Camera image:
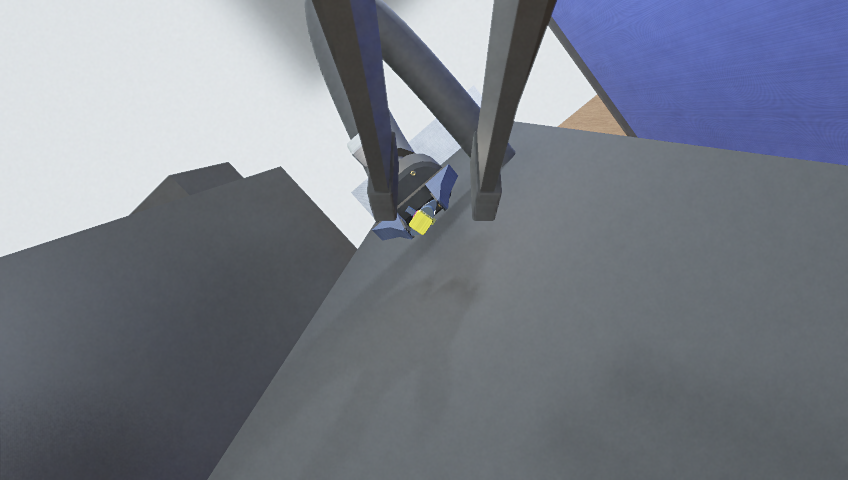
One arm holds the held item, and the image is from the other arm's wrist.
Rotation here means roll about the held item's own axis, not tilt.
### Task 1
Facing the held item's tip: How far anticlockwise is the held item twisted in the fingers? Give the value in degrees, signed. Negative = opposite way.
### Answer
15
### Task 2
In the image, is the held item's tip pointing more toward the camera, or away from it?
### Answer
toward
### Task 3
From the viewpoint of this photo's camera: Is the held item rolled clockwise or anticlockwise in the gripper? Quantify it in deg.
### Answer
anticlockwise, 15°
